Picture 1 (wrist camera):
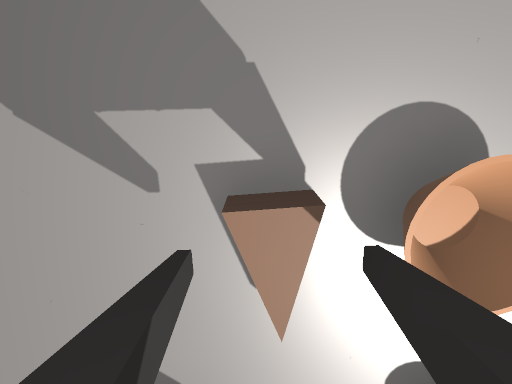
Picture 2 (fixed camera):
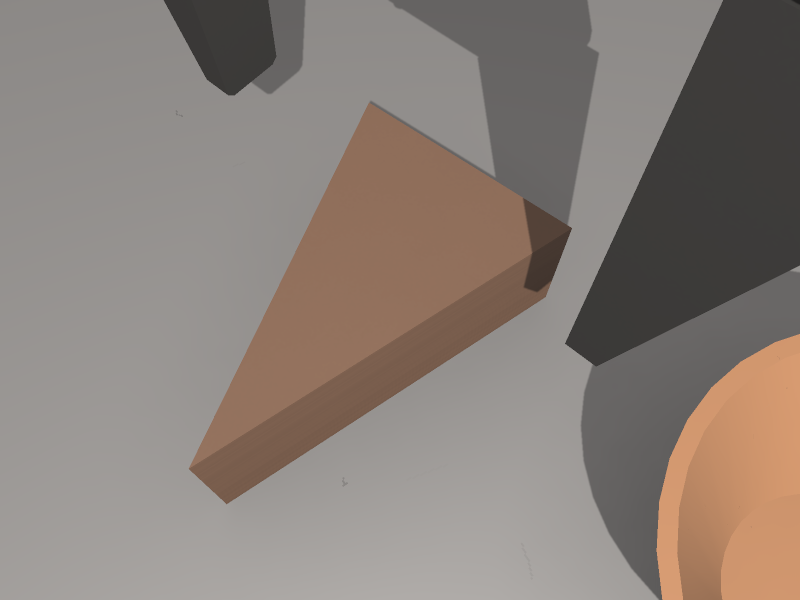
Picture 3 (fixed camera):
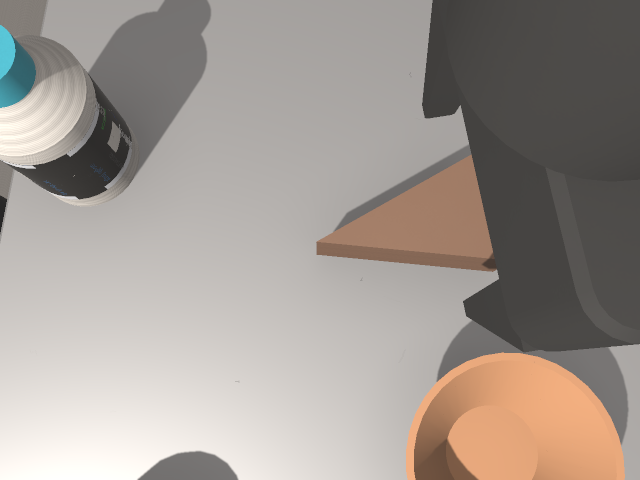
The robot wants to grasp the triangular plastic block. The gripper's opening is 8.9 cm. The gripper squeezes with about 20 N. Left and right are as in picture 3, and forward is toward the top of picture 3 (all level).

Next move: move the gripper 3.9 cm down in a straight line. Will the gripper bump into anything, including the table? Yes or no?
No
